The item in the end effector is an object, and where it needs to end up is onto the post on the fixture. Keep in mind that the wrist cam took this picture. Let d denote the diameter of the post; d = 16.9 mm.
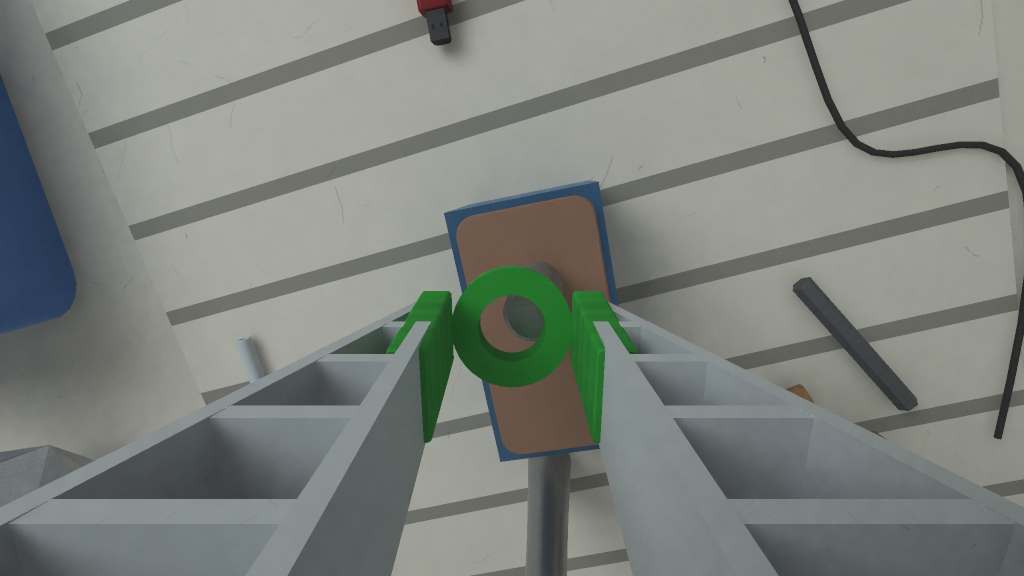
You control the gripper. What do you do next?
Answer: Swing the object's tail end 3.7 deg left and 6.6 deg away from the camera, pivoting on its leading end. Shift the object 5.1 mm right and 2.9 mm toward the camera. Then guide it straight on.
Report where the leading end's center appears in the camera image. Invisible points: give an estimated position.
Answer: (512, 321)
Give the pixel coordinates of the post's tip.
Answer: (532, 314)
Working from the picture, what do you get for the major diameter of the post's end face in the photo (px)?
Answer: 51 px
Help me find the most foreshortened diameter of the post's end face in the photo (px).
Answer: 49 px
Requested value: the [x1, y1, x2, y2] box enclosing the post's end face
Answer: [507, 289, 558, 338]
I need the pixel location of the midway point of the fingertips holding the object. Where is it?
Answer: (511, 326)
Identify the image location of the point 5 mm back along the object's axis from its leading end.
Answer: (512, 325)
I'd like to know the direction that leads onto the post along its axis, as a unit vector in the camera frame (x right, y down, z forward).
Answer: [0.09, -0.22, 0.97]
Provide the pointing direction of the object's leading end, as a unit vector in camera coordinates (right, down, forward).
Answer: [0.00, -0.13, 0.99]
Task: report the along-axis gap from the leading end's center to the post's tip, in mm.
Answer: 2.2 mm
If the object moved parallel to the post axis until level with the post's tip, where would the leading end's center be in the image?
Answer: (512, 319)
